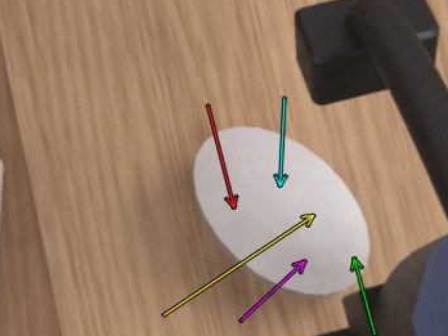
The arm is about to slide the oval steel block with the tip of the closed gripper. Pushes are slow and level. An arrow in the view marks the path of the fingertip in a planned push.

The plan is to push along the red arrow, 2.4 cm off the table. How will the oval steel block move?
It slides, and turns counterclockwise by about 20° (seen from above).

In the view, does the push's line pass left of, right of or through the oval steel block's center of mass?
Left of it

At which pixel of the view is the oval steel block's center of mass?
[278, 215]

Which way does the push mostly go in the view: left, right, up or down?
down
